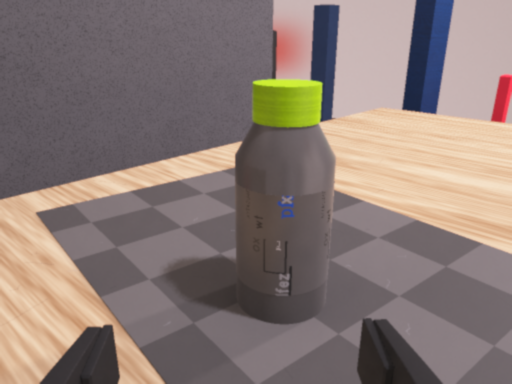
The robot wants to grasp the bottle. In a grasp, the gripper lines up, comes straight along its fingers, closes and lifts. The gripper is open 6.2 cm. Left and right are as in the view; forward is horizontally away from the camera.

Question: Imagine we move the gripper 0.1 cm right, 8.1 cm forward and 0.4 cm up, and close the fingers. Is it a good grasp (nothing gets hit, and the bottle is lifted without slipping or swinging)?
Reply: No

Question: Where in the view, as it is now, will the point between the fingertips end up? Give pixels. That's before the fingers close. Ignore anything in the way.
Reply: (248, 208)

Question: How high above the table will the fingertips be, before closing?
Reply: 4.9 cm
